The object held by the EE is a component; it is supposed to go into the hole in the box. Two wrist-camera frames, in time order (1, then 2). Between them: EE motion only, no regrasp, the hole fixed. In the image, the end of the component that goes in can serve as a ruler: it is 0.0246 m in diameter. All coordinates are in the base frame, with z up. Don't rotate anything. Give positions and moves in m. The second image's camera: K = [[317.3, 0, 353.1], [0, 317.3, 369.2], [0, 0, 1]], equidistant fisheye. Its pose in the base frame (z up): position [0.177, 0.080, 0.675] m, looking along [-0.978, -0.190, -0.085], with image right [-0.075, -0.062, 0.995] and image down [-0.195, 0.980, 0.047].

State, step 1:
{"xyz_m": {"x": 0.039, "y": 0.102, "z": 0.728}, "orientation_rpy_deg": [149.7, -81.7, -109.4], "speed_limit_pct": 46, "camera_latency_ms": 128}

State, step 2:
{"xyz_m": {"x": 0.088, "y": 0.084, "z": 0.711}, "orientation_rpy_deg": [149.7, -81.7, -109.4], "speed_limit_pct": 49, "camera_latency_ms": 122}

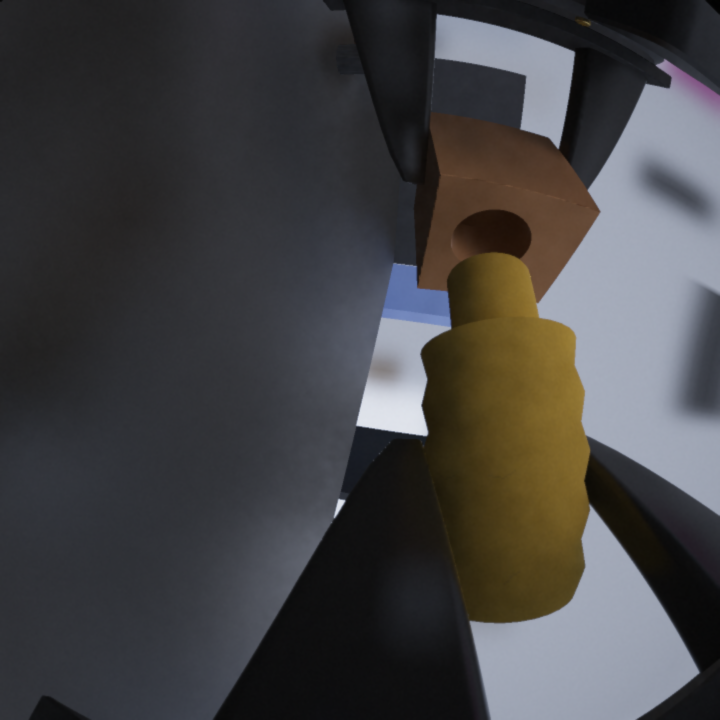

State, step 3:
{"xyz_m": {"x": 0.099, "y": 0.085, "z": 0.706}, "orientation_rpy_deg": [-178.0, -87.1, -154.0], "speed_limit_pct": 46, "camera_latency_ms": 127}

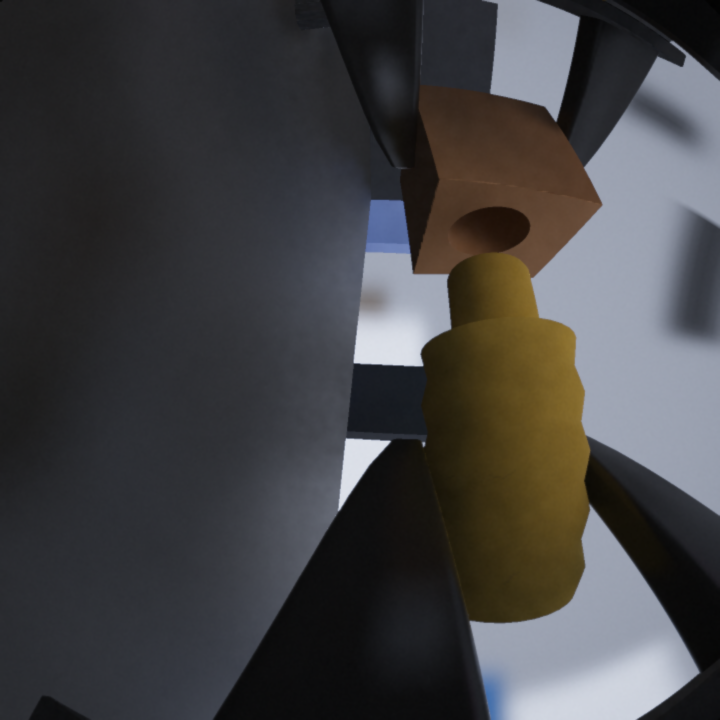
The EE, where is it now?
{"x": 0.099, "y": 0.085, "z": 0.706}
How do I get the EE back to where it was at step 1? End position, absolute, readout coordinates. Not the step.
{"x": 0.039, "y": 0.102, "z": 0.728}
